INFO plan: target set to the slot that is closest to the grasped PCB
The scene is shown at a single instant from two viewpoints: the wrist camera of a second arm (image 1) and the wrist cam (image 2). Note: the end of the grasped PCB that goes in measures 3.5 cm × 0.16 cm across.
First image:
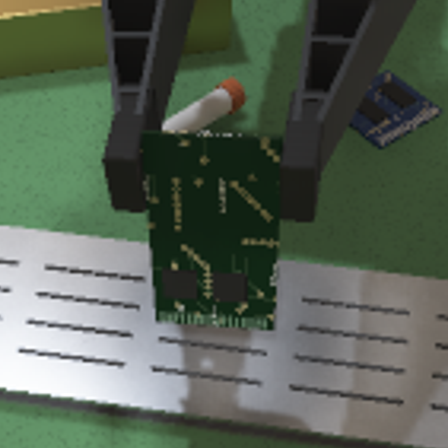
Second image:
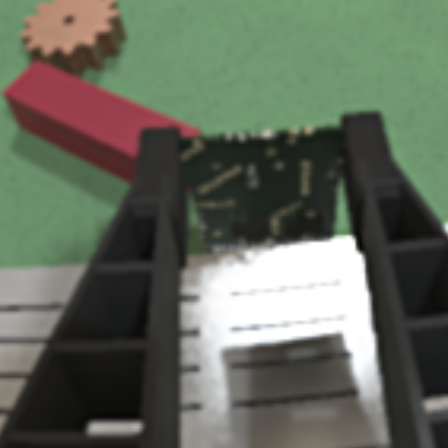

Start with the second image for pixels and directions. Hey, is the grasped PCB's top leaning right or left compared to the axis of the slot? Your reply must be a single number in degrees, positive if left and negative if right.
-3
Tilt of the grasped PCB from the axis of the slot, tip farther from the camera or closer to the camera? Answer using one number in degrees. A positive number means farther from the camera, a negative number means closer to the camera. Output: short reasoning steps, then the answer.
Tip at [269, 246]
50 mm back along its center line: [262, 154]
If it were straight, that would be at [244, 124]
The difference has a component of 30.1 px closer to the camera
At about 3.35 px/mm, that's 30.1 / 3.35 = 9.0 mm
Its top leans asin(9.0 / 50) = 10° that way, so its tip points farther from the camera
Final answer: 10
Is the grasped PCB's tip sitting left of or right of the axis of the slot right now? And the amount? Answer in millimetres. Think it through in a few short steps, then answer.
Tip at [269, 246], slot at [286, 288]
Gap along the axis ≈ 24.3 mm
Pushed straight in, it lands at [279, 289]
Its miss has a component of 7.2 px left
Scale that way ≈ 3.34 px/mm
Offset = 7.2 / 3.34 = 2.2 mm
Final answer: Left, 2.2 mm
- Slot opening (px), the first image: [206, 375]
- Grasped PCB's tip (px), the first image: [215, 324]
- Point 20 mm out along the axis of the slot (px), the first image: [207, 333]
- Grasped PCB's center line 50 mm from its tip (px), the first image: [211, 166]
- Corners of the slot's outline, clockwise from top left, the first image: [151, 365], [262, 380], [261, 385], [150, 370]
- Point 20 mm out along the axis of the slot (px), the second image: [279, 253]
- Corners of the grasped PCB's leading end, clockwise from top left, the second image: [206, 248], [332, 238], [333, 243], [206, 253]
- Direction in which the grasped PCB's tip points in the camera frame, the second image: [0.05, 0.63, 0.78]
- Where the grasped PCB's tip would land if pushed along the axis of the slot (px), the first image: [213, 376]
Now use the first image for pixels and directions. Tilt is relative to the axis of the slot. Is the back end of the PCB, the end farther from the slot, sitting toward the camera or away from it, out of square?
Away from it
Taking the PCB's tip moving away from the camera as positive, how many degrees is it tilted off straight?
-10°
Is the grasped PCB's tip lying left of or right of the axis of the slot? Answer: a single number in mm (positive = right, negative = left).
2.2
